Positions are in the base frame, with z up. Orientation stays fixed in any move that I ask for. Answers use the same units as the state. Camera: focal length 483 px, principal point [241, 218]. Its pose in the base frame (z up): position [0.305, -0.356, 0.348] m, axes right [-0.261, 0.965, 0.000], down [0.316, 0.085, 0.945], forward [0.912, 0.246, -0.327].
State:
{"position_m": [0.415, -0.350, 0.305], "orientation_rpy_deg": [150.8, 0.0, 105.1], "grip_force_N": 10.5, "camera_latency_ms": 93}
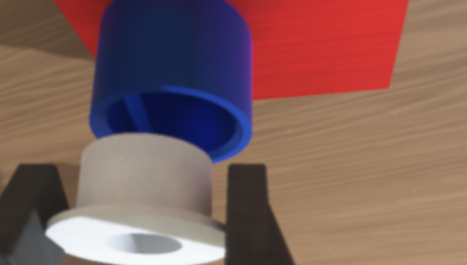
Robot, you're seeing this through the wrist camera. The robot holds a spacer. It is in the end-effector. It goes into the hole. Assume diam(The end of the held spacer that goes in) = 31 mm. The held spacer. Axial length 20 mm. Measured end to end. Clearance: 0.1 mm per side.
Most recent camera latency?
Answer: 93 ms
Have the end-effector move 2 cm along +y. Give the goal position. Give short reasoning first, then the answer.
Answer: Now at [0.415, -0.350, 0.305]
Move by [0.000, 0.020, 0.000]
x: 0.415 + 0.000 = 0.415
y: -0.350 + 0.020 = -0.330
z: 0.305 + 0.000 = 0.305
Final answer: [0.415, -0.330, 0.305]
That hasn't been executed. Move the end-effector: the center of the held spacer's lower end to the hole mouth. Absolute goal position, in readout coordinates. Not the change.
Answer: [0.411, -0.345, 0.298]
